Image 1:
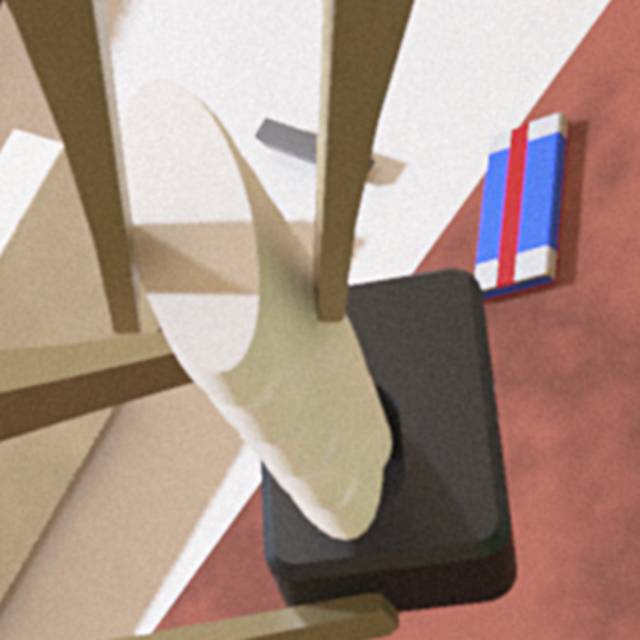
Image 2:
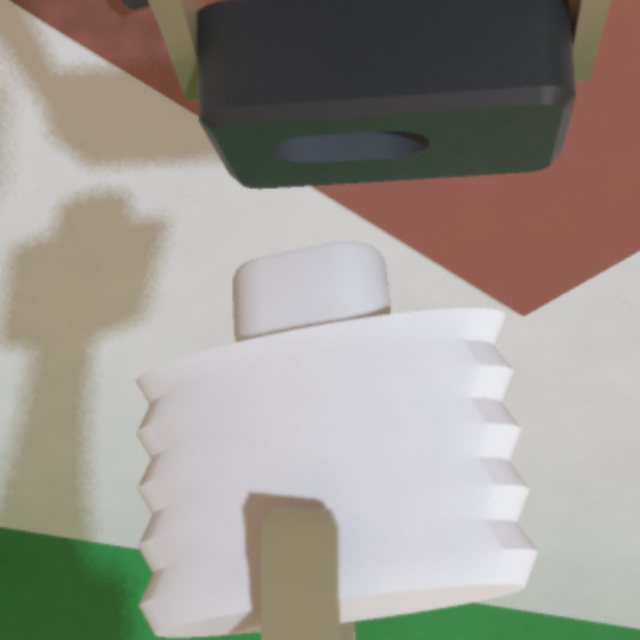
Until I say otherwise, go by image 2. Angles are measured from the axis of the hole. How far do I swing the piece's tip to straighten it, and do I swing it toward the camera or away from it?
13°, toward the camera
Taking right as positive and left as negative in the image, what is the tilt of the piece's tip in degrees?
-2°
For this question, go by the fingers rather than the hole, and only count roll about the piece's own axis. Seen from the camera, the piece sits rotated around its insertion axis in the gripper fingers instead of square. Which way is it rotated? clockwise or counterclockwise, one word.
counterclockwise
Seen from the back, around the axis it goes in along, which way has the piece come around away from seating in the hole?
Counterclockwise
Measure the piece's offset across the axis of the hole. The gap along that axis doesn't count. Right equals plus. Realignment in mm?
6 mm
